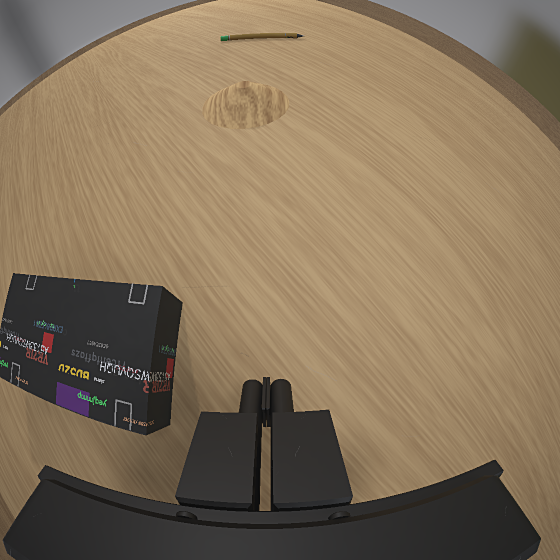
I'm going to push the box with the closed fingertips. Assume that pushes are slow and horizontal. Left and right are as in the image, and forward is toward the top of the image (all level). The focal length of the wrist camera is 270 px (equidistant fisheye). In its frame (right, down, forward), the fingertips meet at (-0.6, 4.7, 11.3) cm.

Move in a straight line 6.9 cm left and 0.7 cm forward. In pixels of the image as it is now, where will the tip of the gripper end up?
(128, 361)

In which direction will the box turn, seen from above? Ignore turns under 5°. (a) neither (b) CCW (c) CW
a
